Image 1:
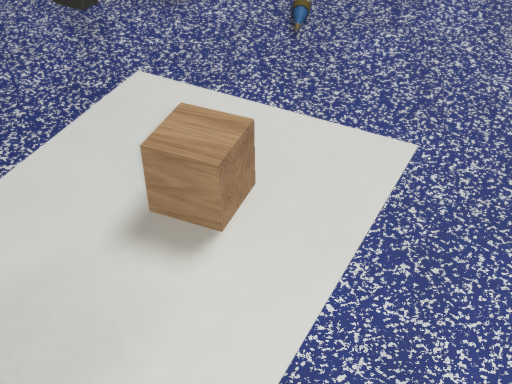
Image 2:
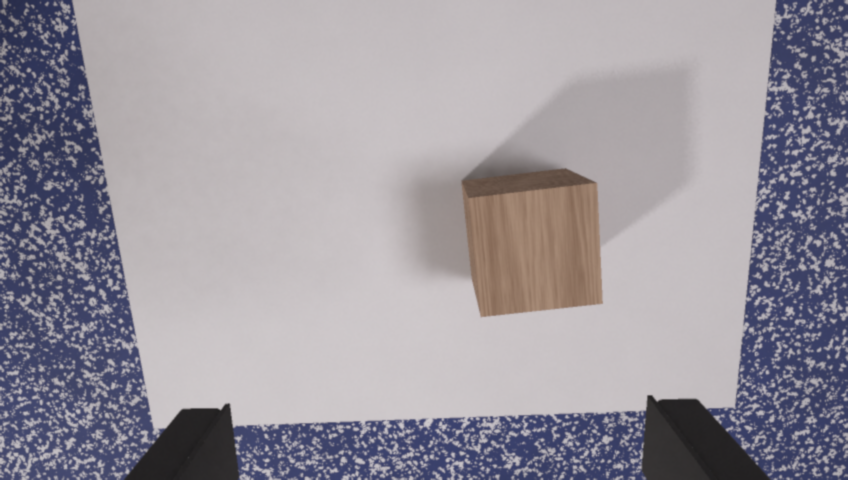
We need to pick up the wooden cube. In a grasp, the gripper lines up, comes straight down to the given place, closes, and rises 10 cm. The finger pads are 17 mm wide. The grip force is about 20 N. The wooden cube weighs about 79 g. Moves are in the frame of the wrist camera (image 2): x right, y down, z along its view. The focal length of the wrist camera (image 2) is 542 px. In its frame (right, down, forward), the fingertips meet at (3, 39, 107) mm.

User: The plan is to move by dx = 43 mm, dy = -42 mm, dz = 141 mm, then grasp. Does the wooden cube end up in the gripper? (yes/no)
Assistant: yes

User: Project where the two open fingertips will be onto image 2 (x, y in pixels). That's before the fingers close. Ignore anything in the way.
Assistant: (435, 236) and (612, 231)

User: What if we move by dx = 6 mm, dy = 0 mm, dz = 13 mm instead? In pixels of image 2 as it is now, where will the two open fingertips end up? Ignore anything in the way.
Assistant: (281, 418) and (646, 411)

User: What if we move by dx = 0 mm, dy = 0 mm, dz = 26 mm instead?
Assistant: (271, 401) and (601, 395)

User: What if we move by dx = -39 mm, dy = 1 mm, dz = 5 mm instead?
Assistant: (55, 438) and (443, 431)
